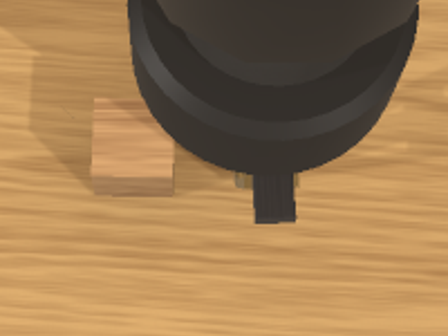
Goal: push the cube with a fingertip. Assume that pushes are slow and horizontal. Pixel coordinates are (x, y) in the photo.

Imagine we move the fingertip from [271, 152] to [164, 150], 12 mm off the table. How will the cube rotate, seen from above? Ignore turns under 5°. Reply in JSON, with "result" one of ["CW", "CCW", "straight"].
{"result": "straight"}
